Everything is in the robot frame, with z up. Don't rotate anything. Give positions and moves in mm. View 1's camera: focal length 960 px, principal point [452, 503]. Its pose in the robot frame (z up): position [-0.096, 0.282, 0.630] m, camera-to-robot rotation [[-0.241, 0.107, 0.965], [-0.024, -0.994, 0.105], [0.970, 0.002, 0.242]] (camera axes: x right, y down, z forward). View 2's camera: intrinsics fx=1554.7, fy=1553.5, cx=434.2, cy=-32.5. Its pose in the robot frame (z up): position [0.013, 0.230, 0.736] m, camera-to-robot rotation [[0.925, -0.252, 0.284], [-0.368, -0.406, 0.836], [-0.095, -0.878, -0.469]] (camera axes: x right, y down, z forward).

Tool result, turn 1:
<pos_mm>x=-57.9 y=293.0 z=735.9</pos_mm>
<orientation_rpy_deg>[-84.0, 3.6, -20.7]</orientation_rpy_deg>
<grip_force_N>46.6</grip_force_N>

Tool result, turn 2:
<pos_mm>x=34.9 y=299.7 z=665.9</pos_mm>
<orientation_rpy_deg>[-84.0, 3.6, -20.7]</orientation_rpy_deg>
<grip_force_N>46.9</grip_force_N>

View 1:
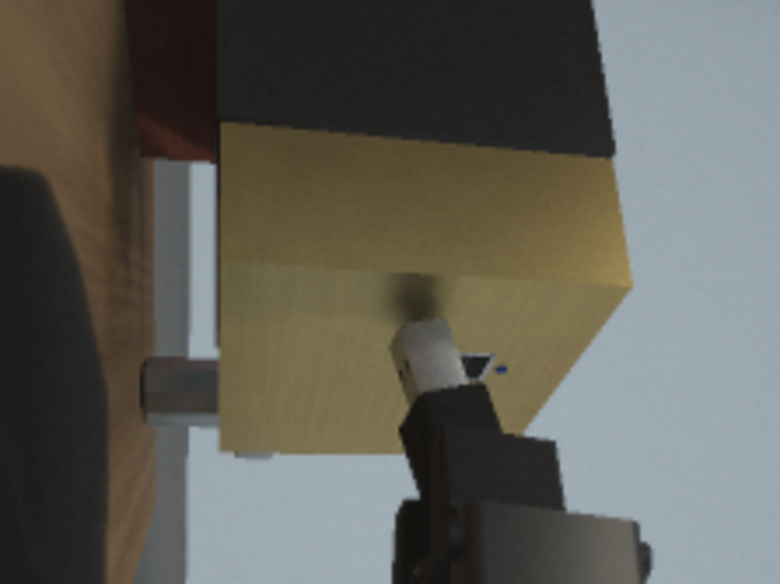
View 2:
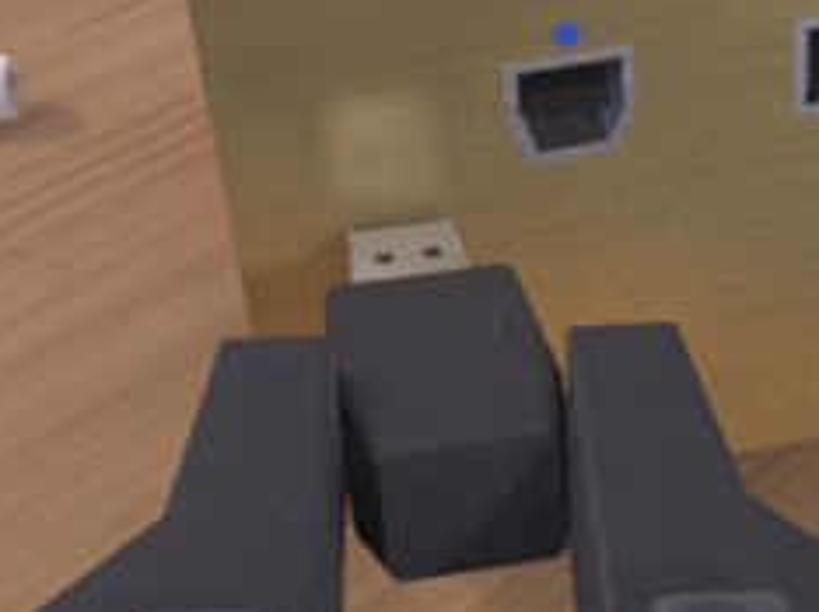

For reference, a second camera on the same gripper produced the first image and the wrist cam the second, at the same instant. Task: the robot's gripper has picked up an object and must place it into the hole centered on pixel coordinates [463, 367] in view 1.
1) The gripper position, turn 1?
x=-57.9 y=293.0 z=735.9
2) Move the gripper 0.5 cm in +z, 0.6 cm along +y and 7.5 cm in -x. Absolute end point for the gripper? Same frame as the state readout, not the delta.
x=-40.1 y=305.7 z=670.9
